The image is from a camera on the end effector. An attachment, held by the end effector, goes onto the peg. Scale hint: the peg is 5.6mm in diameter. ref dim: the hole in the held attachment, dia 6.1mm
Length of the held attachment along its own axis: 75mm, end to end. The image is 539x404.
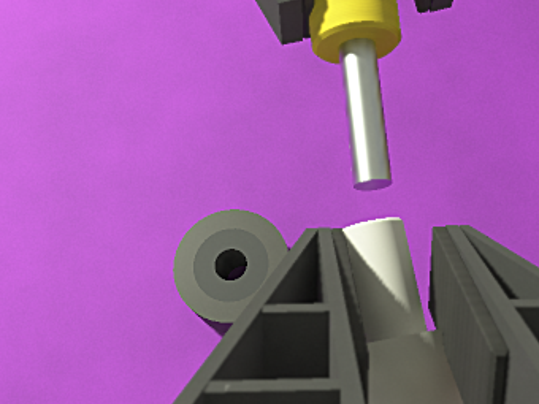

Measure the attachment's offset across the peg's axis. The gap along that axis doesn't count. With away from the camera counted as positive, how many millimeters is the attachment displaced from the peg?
2.4 mm
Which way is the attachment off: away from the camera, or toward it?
away
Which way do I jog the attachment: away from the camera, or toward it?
toward
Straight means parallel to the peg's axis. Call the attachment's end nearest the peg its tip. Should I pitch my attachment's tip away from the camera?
Yes.
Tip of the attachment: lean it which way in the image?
Right
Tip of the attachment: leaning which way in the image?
Left
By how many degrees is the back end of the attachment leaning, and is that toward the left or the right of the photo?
6°, toward the right.
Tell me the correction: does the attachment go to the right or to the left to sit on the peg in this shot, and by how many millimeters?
To the right, 1.1 millimeters
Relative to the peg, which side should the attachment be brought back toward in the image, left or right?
Right
